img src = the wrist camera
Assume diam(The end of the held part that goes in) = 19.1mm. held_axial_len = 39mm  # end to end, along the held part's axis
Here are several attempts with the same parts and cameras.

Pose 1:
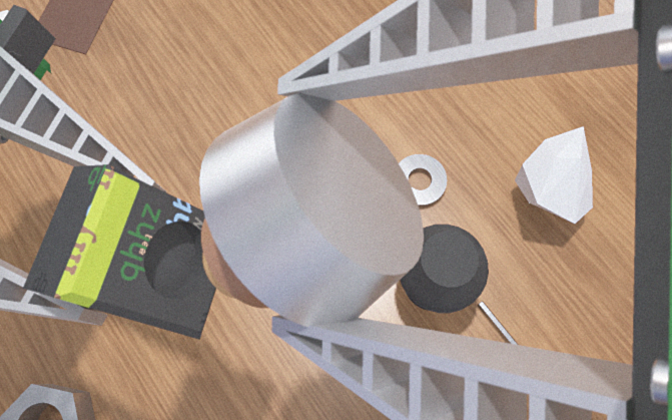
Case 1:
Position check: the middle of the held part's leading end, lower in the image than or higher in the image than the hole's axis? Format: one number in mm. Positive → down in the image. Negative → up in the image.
-0.1
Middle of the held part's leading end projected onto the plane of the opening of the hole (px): [179, 259]
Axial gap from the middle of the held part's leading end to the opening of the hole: 20.9 mm

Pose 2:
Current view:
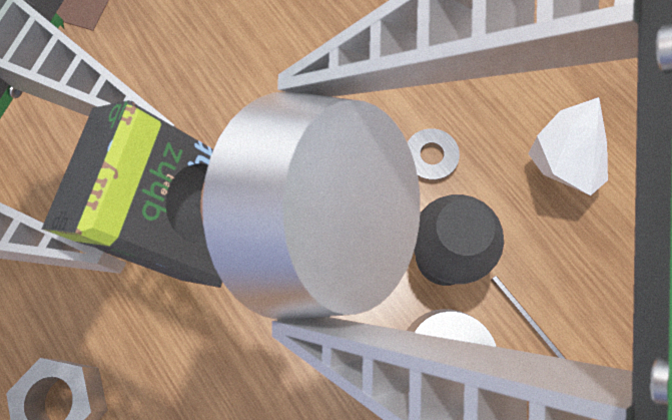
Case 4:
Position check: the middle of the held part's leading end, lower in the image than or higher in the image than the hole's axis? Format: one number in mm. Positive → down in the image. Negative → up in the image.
0.0
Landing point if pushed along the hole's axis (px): [200, 203]
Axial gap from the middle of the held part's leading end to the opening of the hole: 11.0 mm

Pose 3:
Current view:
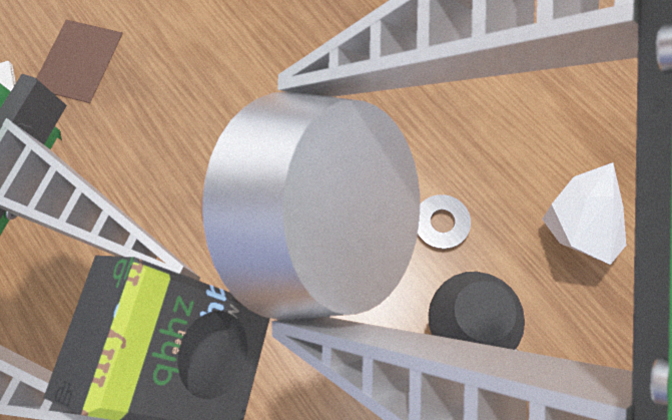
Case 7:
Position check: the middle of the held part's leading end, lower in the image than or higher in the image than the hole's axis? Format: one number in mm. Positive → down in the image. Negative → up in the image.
-33.8
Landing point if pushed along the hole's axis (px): [225, 204]
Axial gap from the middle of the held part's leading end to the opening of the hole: 1.4 mm

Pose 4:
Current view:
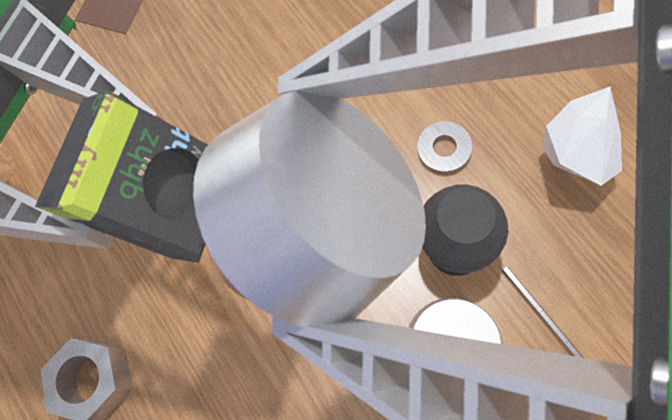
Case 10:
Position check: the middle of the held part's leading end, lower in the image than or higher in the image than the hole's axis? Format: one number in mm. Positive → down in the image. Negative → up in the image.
17.8
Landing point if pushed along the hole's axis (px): [178, 251]
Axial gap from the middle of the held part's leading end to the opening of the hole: 29.6 mm

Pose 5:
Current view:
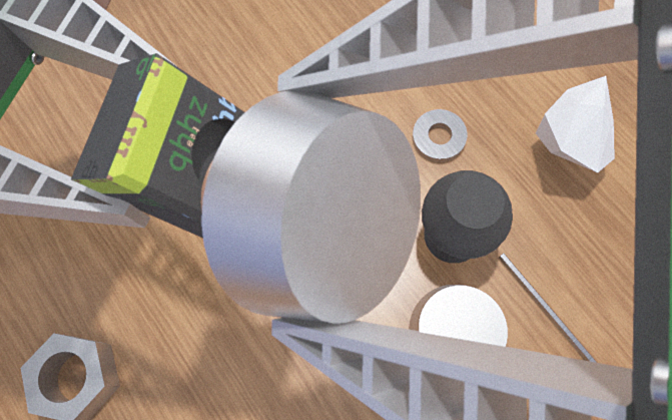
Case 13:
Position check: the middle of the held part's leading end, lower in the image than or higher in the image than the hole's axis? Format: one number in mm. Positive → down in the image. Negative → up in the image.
8.0
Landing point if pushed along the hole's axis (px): [203, 190]
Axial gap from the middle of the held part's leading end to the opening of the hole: 10.0 mm

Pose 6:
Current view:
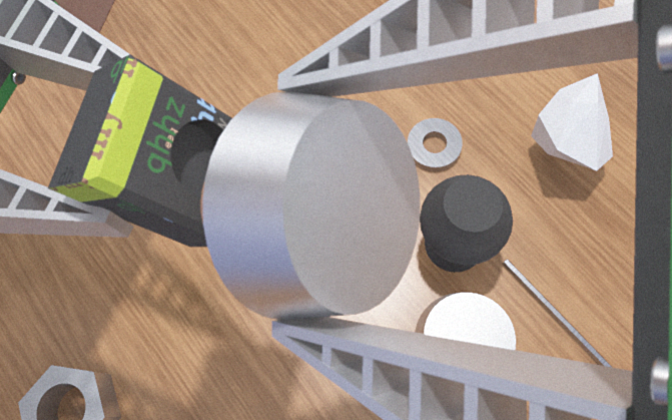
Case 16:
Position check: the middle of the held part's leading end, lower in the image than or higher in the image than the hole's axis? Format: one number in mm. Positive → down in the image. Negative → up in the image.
11.3
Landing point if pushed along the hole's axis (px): [204, 206]
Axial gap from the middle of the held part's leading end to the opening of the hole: 9.4 mm

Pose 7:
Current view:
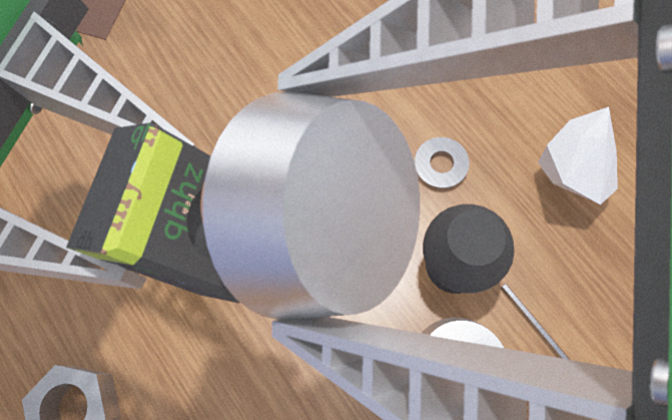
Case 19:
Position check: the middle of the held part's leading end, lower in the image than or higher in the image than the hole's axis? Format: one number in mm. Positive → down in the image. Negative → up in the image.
-4.2
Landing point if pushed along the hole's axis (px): [203, 203]
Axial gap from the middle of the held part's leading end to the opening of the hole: 10.0 mm

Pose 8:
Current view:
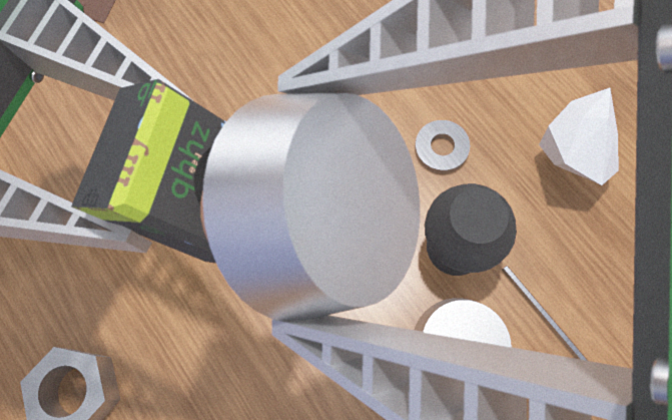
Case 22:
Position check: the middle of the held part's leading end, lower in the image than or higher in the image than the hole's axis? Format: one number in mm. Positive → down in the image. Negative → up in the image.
7.5
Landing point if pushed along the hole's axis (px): [208, 213]
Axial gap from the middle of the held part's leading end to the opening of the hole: 7.6 mm
